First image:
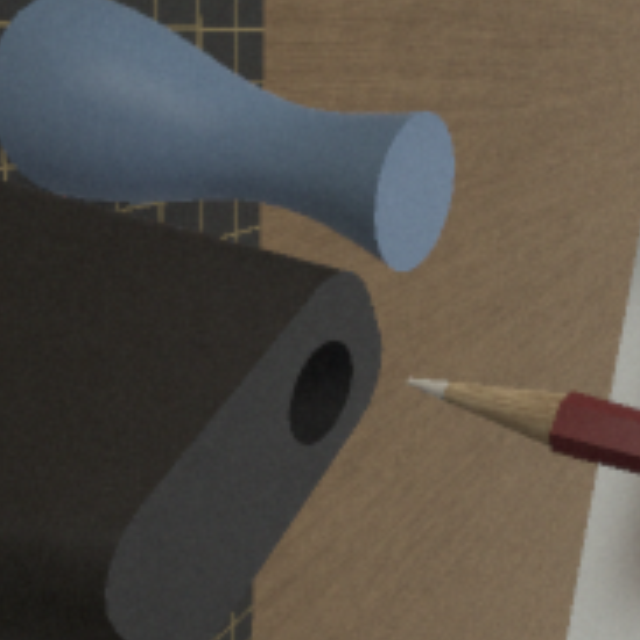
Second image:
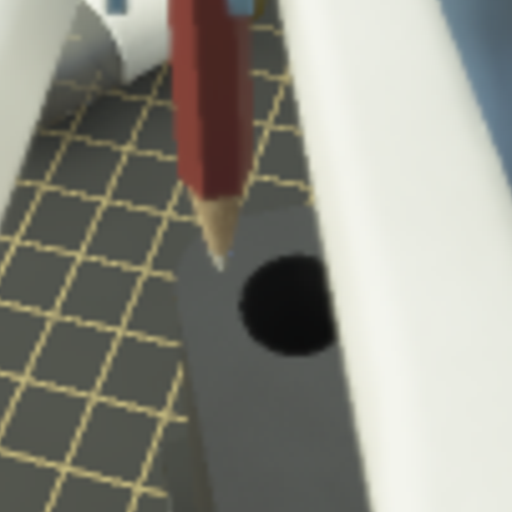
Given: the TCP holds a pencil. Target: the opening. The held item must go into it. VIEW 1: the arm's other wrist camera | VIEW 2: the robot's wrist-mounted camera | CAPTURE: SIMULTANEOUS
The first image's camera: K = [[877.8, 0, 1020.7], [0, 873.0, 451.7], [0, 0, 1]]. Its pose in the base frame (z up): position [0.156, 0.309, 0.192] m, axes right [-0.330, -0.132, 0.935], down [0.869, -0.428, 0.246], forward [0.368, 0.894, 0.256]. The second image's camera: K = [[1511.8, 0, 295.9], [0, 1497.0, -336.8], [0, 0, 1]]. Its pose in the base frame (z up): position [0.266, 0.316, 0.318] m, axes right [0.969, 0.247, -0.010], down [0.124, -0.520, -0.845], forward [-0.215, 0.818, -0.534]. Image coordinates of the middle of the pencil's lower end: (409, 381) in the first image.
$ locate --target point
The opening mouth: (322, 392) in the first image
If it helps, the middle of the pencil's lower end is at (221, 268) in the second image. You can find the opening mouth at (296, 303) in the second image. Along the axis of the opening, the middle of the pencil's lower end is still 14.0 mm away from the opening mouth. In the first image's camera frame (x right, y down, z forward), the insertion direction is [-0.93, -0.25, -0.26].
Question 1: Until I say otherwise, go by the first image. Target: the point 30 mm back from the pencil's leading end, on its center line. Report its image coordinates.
(626, 438)

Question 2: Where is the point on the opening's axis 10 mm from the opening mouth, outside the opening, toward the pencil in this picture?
(396, 409)

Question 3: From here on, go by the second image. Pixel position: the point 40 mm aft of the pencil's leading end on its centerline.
(211, 69)

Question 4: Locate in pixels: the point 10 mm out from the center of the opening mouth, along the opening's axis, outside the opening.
(296, 259)

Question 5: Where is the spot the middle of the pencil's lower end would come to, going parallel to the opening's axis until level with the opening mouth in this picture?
(224, 331)

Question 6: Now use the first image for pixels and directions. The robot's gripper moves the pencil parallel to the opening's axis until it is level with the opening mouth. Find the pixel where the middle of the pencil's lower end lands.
(297, 354)

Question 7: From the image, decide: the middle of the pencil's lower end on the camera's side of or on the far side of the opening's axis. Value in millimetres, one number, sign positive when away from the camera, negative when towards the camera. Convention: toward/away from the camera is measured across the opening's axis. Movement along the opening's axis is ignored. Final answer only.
-10

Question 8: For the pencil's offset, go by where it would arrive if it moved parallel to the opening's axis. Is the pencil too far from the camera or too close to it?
Too close to the camera, by 10 mm.

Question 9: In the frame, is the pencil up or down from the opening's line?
It's up from the line in the frame.

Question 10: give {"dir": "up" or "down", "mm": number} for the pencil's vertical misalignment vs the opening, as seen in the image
{"dir": "up", "mm": 5}
